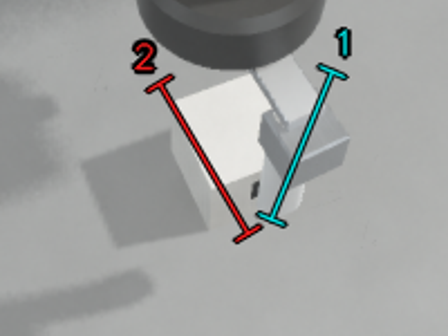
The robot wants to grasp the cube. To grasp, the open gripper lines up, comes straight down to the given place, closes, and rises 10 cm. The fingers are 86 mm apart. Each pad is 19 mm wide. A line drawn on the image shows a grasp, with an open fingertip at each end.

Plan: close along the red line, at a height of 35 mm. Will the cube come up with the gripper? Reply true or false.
true
